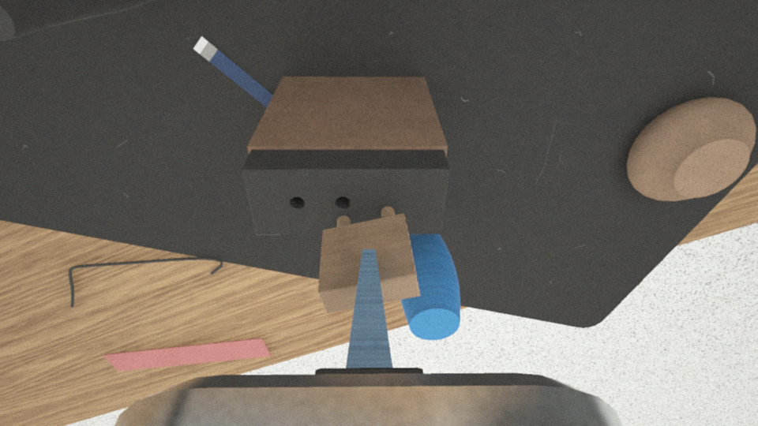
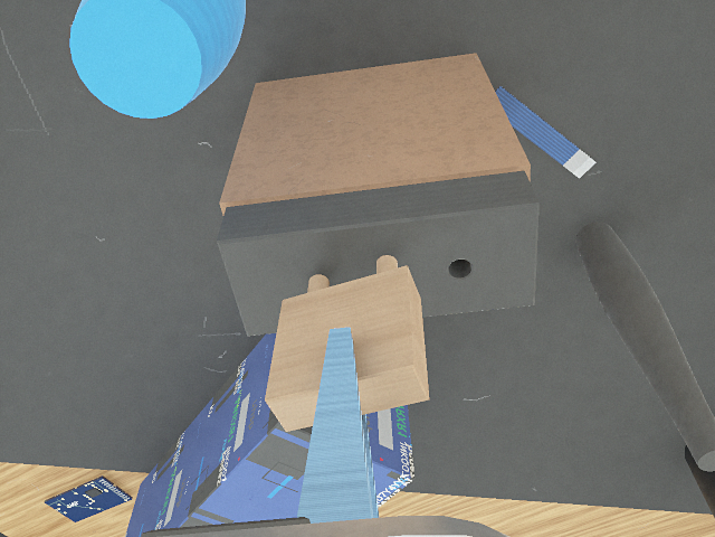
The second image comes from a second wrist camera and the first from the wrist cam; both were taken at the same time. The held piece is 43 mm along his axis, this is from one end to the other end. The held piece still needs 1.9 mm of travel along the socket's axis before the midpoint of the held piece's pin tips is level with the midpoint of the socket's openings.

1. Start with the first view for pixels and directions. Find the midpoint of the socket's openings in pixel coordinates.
x=320, y=203
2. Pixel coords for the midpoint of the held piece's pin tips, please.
x=365, y=215
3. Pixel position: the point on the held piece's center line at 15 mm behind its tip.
x=366, y=239
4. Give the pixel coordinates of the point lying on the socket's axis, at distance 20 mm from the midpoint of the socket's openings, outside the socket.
x=315, y=235
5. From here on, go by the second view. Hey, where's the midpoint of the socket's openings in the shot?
x=424, y=273
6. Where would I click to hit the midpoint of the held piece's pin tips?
x=352, y=271
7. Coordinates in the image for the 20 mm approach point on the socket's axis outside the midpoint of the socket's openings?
x=433, y=325
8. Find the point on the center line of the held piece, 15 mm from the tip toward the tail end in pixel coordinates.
x=350, y=310
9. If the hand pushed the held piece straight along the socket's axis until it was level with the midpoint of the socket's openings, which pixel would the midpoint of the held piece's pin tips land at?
x=352, y=267
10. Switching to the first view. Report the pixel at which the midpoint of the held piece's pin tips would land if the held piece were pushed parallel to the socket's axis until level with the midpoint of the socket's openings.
x=365, y=212
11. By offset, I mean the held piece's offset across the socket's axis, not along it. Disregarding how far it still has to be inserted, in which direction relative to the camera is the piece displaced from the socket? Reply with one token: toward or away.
away
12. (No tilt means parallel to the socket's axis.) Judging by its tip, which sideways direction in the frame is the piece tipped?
Left
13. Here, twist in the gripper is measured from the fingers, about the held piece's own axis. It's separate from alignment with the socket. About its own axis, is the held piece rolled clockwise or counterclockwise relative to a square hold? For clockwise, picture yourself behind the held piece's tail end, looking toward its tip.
counterclockwise
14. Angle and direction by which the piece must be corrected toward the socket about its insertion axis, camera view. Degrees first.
12.9° clockwise
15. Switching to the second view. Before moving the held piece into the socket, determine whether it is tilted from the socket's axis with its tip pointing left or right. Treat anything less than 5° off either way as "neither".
neither
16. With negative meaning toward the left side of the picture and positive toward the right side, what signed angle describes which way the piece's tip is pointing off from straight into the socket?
+2.2°
